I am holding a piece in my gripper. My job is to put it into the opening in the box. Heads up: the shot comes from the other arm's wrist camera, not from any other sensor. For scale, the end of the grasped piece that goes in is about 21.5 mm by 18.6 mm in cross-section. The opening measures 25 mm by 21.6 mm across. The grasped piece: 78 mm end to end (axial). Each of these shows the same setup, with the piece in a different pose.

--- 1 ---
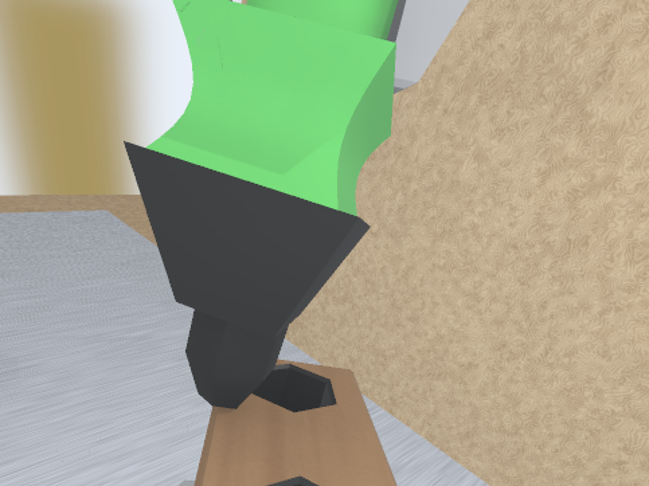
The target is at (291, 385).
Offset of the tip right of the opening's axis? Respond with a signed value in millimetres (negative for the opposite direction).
-17.4
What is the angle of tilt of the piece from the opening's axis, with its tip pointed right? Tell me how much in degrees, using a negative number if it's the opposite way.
-8
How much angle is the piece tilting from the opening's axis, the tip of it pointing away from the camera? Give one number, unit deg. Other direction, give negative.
-5

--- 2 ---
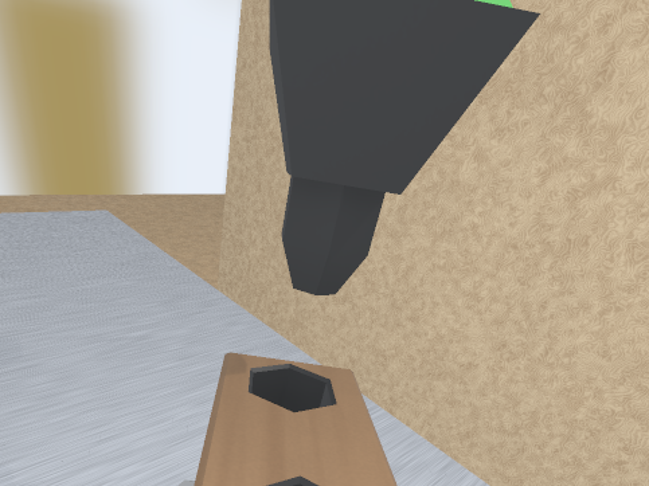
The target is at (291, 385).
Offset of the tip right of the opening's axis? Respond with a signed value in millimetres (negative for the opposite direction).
0.0
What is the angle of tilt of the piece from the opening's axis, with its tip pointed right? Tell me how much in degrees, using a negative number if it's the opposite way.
0
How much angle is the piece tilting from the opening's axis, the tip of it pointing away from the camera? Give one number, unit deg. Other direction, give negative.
0

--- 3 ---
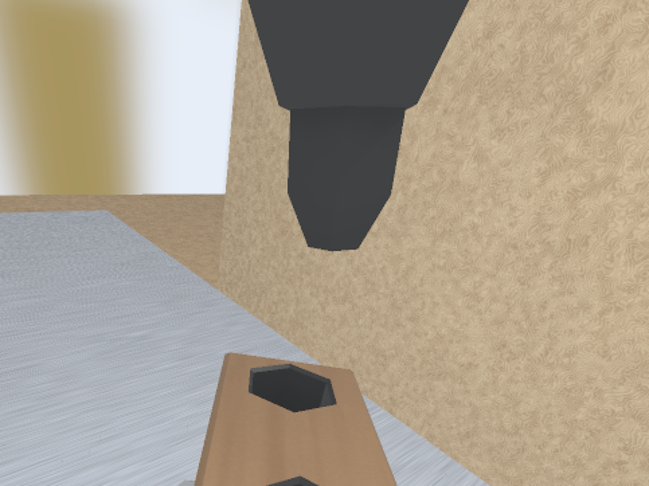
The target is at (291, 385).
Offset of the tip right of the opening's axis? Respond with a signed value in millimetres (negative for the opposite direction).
2.3
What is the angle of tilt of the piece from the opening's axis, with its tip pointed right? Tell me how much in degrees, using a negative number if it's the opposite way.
8
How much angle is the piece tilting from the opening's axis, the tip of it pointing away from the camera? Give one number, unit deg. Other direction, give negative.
4

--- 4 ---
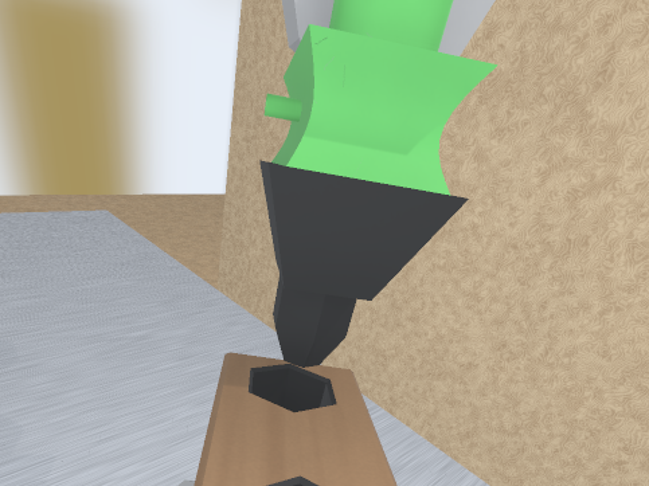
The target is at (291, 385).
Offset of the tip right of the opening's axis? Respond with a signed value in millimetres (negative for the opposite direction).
0.8
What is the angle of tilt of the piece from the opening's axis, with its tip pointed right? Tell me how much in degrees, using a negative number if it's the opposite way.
0
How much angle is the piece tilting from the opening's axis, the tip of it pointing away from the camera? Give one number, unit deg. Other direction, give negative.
0

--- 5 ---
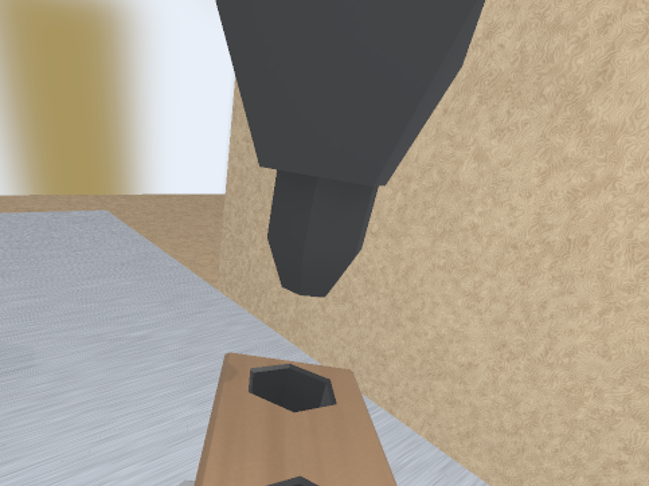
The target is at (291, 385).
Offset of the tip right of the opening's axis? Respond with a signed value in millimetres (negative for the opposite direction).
-1.5
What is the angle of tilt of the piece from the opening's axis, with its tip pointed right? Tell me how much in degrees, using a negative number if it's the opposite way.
0
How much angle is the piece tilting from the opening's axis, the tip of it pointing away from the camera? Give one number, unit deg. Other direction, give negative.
0

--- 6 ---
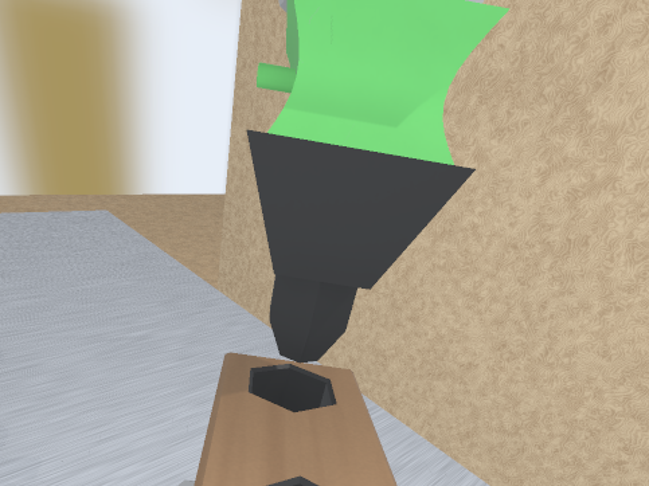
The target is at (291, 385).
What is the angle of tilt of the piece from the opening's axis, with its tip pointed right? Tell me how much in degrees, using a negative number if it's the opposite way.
0
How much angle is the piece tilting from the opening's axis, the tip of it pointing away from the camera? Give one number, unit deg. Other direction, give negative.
0

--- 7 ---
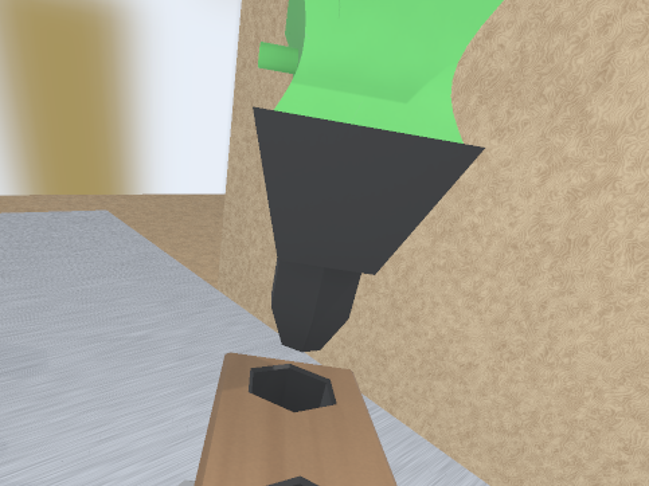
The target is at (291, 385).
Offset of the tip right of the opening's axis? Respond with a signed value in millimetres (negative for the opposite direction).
-0.2
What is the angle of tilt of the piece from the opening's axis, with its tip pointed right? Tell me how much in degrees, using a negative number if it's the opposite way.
0
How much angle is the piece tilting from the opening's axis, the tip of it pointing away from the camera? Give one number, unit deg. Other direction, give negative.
0

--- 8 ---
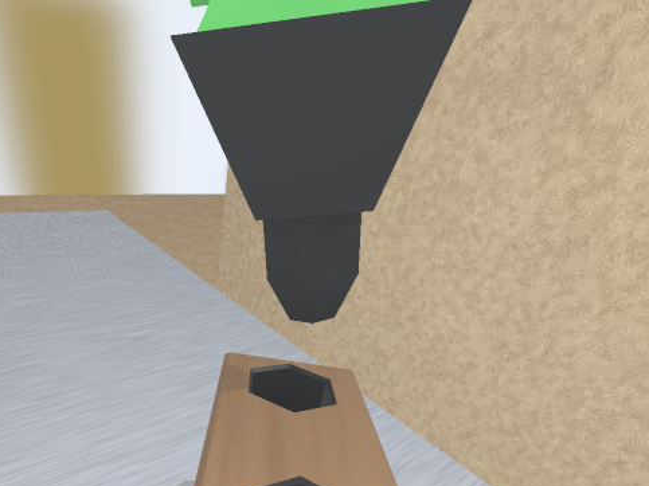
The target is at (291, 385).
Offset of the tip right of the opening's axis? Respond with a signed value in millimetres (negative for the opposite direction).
1.0
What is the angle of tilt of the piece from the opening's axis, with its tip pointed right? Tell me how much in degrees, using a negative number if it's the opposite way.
13
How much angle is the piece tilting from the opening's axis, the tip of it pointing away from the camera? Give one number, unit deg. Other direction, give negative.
3
